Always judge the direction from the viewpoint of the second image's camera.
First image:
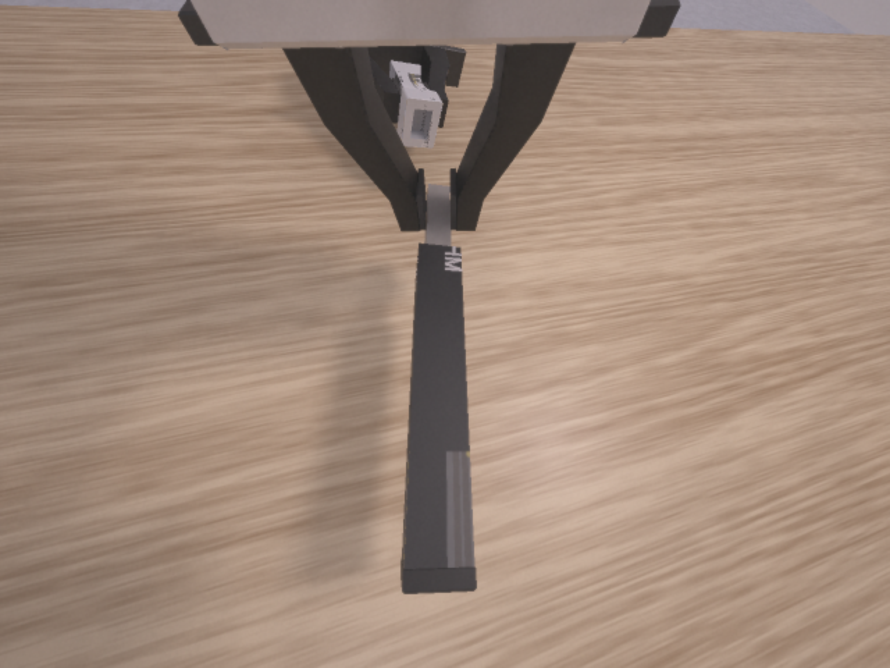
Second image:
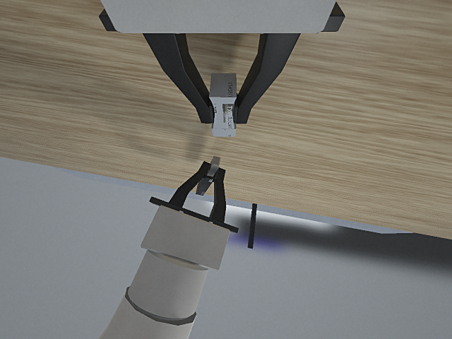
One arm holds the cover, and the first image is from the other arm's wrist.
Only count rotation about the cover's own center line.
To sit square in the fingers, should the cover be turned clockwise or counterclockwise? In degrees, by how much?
0.0°
